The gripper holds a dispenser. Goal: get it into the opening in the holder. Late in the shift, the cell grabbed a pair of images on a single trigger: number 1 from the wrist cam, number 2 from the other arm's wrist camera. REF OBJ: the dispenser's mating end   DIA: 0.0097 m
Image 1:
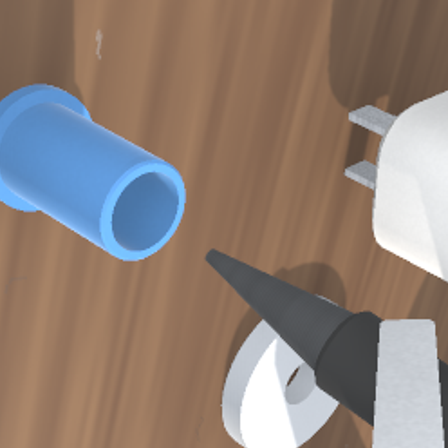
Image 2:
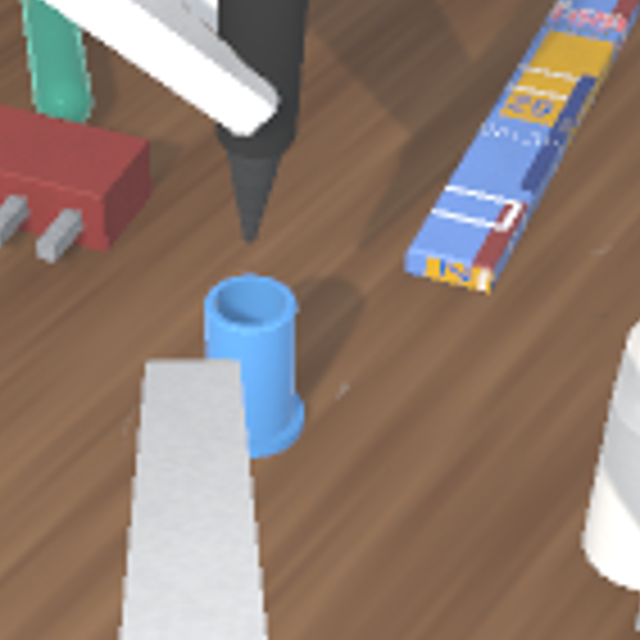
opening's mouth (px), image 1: [145, 212]
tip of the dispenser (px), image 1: [210, 254]
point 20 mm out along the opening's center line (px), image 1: [243, 269]
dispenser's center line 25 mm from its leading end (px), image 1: [351, 354]
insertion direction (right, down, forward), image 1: [-0.77, -0.45, 0.45]
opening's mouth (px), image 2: [250, 302]
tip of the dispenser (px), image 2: [249, 239]
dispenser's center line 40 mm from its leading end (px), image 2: [260, 43]
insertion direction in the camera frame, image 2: [0.01, 0.65, 0.76]
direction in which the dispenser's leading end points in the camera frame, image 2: [-0.02, 0.47, 0.88]
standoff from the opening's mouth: 13 mm
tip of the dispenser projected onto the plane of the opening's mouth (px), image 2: [249, 305]
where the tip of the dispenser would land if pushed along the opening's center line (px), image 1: [146, 217]
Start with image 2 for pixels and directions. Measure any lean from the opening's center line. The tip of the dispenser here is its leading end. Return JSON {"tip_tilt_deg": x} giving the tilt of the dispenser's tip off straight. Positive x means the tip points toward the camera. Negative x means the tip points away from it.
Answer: {"tip_tilt_deg": -13}
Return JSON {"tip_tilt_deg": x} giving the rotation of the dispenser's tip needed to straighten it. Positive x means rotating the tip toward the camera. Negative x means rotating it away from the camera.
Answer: {"tip_tilt_deg": 13}
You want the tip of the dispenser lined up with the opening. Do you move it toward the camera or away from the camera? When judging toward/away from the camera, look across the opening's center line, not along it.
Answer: away
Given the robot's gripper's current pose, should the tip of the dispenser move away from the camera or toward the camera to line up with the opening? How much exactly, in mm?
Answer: away, 1 mm
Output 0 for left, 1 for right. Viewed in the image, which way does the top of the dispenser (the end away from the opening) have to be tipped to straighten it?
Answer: 0
